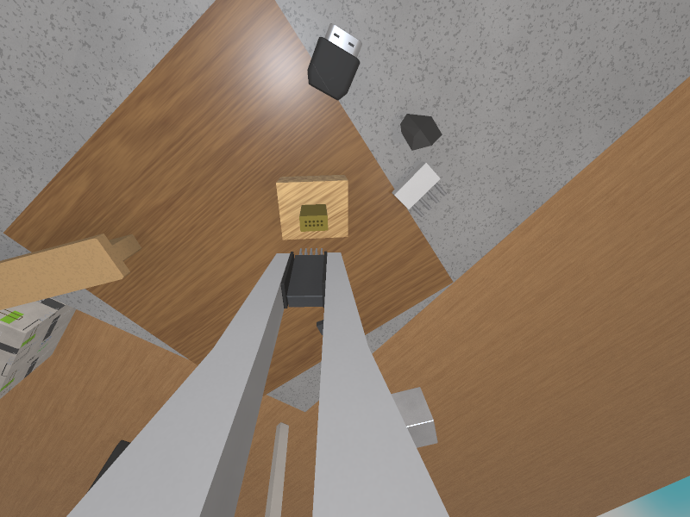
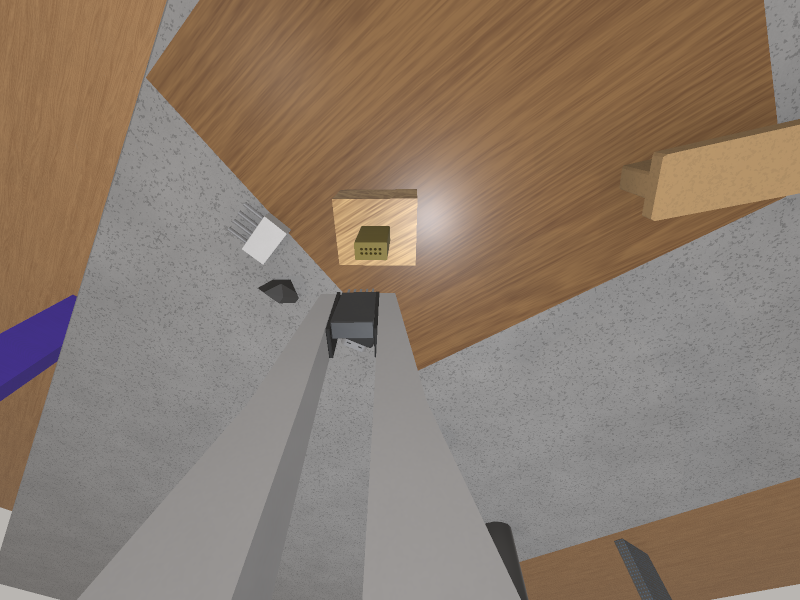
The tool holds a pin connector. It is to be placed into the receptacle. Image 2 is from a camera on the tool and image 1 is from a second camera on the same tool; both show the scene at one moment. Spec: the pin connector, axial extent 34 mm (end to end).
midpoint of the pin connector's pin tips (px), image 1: (311, 251)
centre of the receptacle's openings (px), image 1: (313, 223)
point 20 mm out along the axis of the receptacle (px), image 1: (313, 234)
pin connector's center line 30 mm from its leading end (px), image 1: (306, 294)
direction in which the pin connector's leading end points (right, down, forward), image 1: [0.00, -0.58, 0.81]
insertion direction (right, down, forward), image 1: [-0.06, -0.43, 0.90]
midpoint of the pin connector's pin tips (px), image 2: (361, 292)
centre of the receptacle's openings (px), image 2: (370, 251)
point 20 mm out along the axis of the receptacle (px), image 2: (366, 267)
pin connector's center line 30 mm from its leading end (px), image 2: (353, 324)
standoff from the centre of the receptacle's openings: 43.4 mm
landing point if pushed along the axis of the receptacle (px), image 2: (372, 252)
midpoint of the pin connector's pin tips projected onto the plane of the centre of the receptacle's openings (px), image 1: (312, 222)
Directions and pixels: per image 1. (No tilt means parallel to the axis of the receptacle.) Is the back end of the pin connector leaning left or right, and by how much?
Left, 3°
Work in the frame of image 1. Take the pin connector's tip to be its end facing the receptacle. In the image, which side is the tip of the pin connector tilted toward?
Right
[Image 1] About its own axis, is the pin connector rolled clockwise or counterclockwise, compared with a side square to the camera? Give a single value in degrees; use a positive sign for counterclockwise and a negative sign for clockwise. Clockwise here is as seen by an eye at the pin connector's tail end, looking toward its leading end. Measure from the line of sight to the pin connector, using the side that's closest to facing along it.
9
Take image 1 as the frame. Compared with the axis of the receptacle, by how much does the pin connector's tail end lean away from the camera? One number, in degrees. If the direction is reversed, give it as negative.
10
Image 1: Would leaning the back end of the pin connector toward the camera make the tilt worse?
No
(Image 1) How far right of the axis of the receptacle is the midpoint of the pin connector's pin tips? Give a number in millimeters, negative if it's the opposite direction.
-0.9
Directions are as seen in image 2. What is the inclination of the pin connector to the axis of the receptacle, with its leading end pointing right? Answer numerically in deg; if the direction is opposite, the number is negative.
-1
